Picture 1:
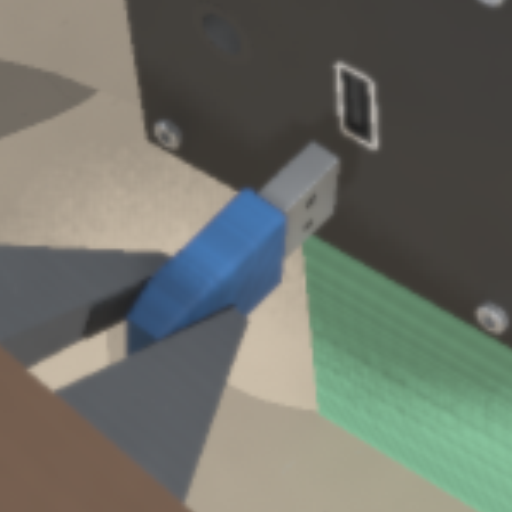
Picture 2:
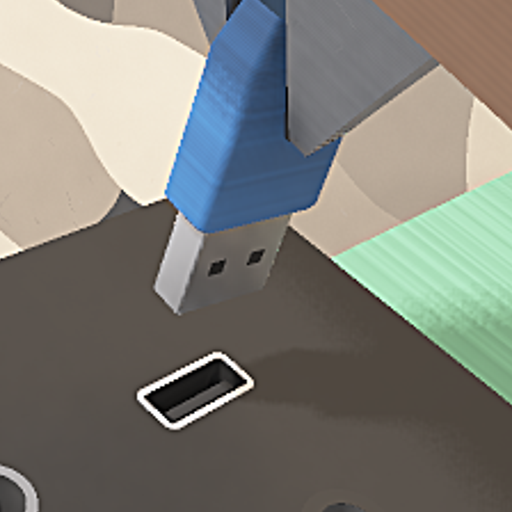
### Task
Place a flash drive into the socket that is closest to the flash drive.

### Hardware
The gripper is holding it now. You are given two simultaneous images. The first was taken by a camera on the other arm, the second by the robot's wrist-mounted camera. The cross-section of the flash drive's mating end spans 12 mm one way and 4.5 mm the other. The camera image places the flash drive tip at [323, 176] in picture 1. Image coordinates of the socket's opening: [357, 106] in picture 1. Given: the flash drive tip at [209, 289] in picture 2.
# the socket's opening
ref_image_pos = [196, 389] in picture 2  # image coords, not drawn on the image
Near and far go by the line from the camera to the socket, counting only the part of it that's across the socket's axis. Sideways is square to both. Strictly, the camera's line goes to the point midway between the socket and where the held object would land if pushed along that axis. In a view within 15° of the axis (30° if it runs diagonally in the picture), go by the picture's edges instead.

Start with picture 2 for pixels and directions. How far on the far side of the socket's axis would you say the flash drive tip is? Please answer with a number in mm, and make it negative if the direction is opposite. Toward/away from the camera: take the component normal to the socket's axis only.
2.6
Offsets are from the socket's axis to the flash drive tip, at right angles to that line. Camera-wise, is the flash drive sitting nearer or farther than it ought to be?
farther
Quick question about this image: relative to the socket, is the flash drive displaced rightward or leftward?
It's displaced leftward.
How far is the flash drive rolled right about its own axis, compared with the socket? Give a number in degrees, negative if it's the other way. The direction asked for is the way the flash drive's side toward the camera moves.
-8
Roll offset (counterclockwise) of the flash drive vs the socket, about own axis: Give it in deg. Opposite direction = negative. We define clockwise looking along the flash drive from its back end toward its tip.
-8
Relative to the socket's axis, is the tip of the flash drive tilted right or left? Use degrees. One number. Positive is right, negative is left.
0
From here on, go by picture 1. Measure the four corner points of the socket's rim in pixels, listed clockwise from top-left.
[340, 66], [369, 81], [373, 145], [344, 129]
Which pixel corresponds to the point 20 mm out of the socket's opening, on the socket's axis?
[260, 200]
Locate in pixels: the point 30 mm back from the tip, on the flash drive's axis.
[171, 326]
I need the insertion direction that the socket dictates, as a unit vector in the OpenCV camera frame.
[0.63, -0.60, 0.50]
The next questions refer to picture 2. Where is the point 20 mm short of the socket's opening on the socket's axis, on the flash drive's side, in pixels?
[248, 250]
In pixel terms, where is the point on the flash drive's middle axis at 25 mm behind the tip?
[279, 95]
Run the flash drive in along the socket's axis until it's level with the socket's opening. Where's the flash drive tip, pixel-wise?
[181, 366]
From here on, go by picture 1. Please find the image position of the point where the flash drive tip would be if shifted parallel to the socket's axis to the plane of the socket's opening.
[378, 122]
